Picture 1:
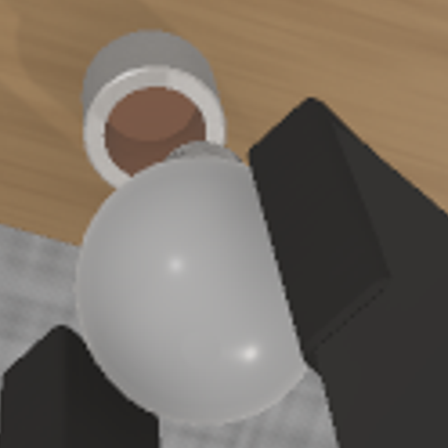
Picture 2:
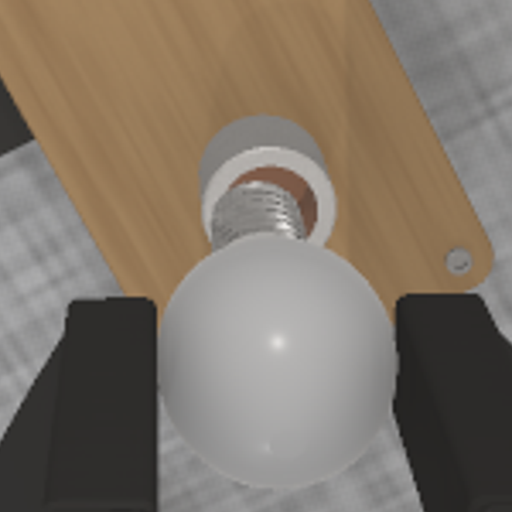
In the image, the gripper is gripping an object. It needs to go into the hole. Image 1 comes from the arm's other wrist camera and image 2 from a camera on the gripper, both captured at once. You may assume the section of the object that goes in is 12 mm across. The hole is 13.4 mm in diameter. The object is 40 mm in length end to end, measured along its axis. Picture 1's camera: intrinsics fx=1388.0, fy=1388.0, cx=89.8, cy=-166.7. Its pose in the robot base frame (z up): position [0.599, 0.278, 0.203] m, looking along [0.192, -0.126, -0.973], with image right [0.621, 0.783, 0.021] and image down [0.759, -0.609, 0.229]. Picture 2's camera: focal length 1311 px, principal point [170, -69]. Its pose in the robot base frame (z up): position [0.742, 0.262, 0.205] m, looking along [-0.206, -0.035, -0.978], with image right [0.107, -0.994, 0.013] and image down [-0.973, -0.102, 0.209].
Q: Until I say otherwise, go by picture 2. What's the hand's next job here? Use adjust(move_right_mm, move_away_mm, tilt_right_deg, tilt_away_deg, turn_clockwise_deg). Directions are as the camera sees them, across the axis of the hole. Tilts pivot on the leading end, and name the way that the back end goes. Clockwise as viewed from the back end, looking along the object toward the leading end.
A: adjust(2.0, 4.8, 1, -8, 0)
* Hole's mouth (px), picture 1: [155, 134]
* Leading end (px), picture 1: [203, 185]
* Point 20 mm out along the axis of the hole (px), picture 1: [166, 210]
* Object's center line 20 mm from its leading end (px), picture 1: [202, 256]
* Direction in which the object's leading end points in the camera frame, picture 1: [0.09, -0.13, 0.99]
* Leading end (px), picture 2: [255, 219]
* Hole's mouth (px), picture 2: [269, 211]
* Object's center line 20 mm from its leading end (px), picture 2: [269, 317]
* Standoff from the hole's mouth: 12.0 mm
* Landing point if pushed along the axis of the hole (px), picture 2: [248, 182]
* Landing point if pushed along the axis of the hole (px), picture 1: [194, 141]
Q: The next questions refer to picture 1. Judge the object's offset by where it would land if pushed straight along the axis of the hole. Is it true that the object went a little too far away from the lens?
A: Yes
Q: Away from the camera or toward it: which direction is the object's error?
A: Away from the camera.
